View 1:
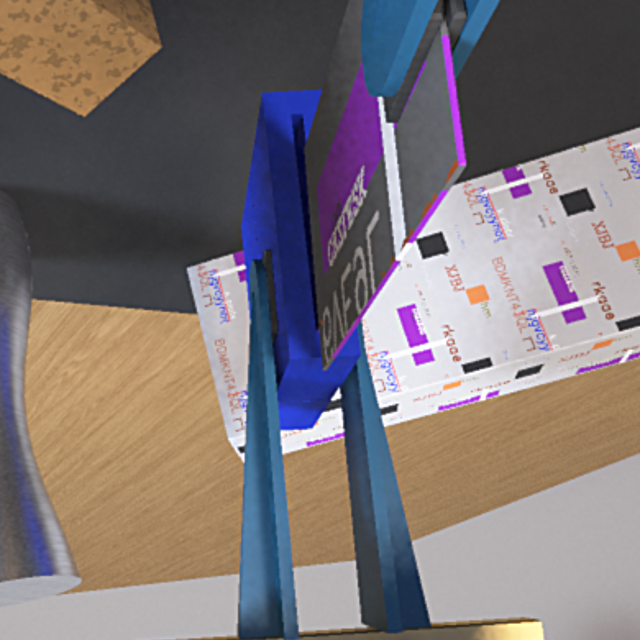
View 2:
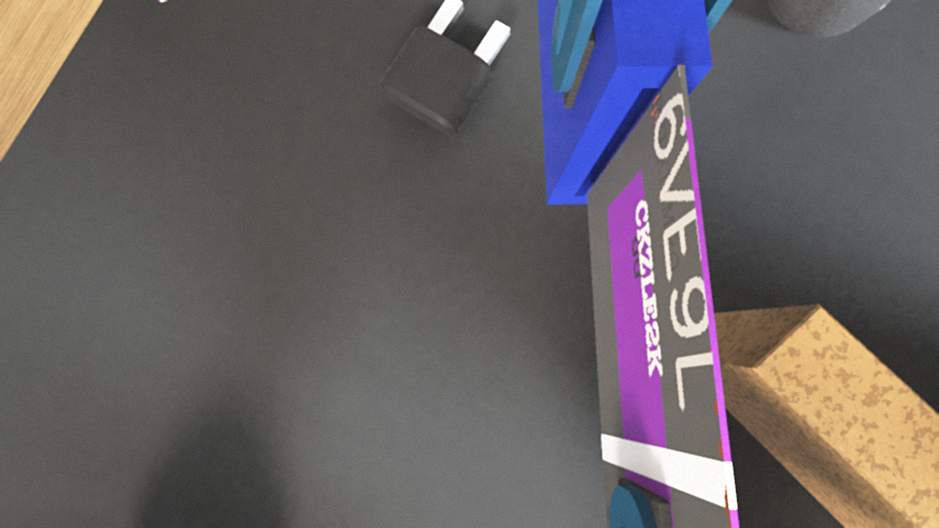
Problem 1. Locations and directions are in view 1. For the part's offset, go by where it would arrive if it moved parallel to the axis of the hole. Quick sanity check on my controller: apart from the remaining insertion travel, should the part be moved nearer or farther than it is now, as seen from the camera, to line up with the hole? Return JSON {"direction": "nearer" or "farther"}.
{"direction": "farther"}
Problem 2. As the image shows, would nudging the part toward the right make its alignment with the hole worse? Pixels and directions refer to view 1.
Yes
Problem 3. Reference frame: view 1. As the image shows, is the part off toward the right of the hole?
Yes
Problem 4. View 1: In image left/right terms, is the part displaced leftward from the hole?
No
